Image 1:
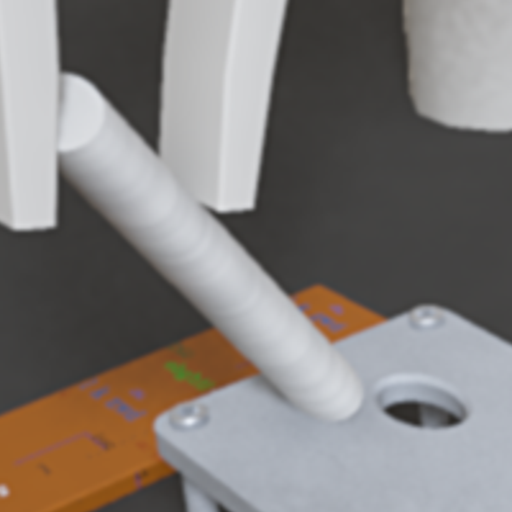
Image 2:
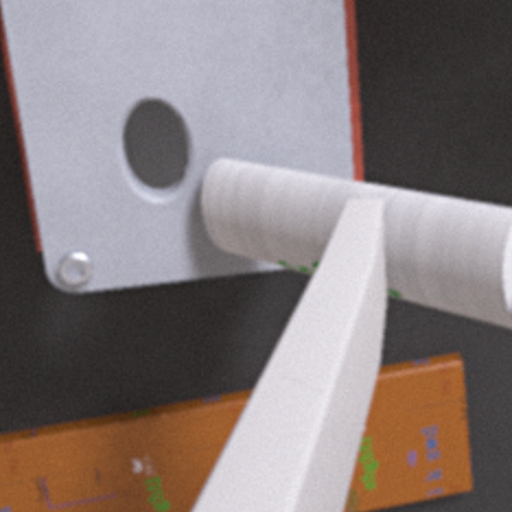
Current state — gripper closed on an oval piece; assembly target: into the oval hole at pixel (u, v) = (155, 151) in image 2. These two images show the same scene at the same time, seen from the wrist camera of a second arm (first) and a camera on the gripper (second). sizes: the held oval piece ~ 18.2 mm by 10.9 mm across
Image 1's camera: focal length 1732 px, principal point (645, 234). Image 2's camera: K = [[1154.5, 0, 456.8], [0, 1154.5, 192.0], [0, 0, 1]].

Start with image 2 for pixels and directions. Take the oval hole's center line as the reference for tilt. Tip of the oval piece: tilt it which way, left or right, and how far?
32.3° to the right
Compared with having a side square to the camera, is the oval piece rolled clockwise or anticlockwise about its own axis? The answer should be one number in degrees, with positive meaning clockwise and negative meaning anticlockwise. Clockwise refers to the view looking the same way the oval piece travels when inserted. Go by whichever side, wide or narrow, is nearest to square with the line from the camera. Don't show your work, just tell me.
-25.2
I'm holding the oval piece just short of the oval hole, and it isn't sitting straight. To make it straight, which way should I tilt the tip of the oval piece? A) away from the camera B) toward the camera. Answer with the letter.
B
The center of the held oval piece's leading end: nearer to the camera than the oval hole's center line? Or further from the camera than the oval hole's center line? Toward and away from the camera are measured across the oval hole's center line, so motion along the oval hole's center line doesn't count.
Further
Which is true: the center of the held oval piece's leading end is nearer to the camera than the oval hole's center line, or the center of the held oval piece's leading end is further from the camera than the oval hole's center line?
Further
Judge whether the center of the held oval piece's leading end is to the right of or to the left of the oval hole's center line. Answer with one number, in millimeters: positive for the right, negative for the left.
12.5
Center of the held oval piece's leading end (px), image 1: (322, 384)
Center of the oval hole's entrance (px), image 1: (421, 400)
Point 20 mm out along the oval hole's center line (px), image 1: (412, 294)
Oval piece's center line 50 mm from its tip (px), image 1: (162, 219)
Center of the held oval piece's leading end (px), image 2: (226, 205)
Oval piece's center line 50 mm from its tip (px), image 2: (406, 245)
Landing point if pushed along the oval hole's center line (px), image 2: (226, 199)
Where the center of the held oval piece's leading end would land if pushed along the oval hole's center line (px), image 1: (324, 402)
